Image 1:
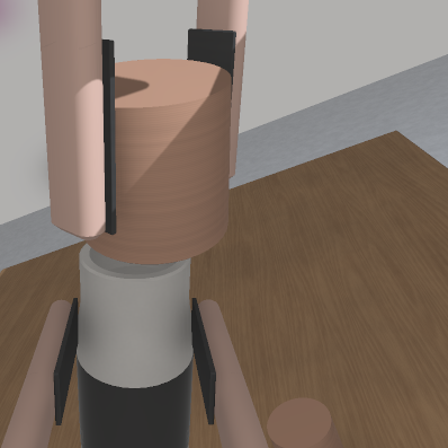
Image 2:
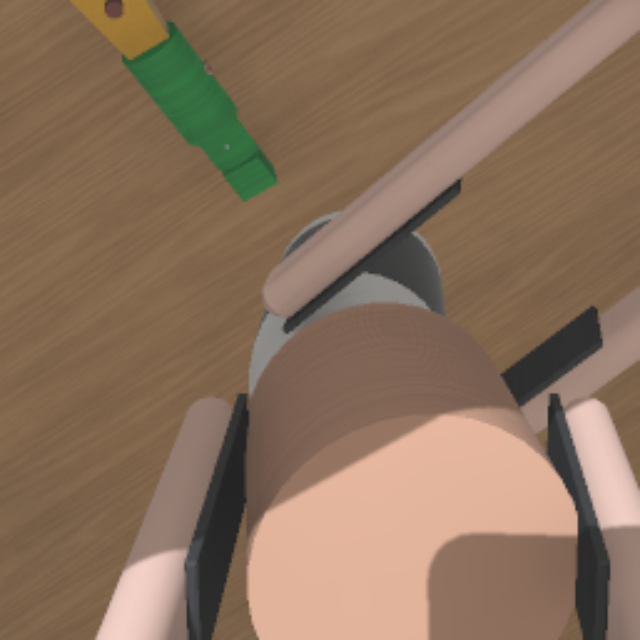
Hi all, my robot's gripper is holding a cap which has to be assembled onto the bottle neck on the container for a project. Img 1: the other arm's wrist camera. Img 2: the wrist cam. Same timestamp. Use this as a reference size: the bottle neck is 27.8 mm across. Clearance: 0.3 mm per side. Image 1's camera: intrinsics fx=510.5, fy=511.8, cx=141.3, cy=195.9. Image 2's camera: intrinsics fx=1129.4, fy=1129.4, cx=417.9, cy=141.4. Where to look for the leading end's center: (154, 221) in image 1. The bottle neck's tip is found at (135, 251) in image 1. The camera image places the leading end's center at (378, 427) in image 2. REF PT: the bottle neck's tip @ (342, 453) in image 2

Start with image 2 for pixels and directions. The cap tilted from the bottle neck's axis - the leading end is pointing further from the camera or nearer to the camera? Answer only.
further
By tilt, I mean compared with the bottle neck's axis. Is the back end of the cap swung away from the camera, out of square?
No
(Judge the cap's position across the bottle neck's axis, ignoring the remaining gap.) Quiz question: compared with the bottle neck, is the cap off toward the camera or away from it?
Toward it
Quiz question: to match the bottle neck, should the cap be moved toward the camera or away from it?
Away from it
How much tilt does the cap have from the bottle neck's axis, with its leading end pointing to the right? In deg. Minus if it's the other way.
-8
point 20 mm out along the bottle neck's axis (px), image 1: (135, 175)
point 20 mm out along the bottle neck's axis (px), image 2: (333, 538)
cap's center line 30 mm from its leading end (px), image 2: (416, 563)
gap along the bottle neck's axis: 12.9 mm
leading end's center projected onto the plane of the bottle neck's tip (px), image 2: (380, 381)
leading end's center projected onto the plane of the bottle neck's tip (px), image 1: (153, 273)
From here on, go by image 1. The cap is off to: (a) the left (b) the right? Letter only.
b
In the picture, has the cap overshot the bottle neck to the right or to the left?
It has overshot to the right.
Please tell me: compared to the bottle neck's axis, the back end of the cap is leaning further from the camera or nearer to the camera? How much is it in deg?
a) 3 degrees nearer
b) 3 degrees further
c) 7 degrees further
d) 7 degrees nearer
d
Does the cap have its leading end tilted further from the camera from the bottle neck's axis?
yes
